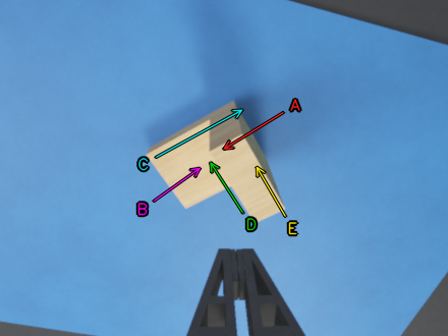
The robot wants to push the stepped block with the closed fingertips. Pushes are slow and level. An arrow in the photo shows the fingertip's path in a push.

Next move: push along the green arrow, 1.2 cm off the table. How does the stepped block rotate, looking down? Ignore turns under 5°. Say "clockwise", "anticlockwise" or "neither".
clockwise
